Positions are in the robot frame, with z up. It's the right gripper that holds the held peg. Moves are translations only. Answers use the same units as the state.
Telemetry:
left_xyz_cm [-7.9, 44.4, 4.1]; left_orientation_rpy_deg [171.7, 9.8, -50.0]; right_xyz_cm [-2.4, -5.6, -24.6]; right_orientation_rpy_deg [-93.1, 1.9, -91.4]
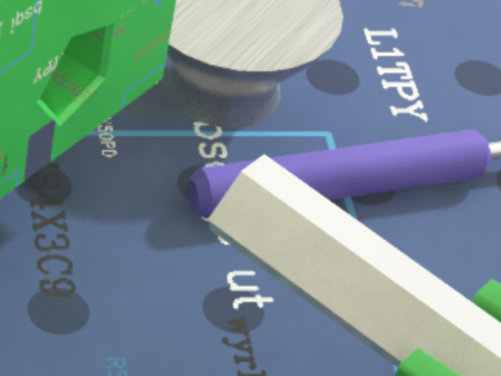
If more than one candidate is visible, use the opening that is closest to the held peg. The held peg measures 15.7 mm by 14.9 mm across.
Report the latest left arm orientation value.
[171.7, 9.8, -50.0]
